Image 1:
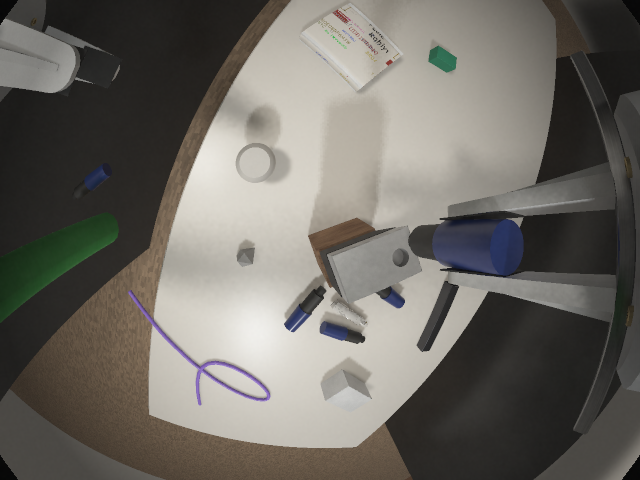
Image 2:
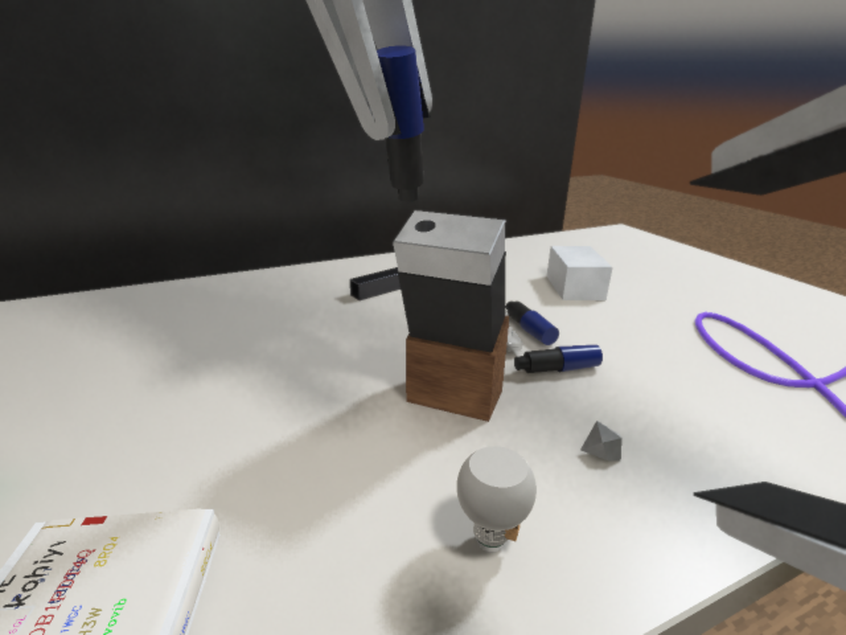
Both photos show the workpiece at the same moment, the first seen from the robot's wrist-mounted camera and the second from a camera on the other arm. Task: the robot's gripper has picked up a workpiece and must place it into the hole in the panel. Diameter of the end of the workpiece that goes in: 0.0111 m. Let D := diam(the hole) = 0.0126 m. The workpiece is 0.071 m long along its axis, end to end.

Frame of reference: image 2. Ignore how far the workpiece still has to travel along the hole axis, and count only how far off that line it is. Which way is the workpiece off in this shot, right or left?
It's off to the left.
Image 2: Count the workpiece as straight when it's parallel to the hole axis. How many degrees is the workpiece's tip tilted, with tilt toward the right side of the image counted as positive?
-3°
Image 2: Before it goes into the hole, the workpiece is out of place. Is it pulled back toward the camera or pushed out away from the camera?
Pulled back
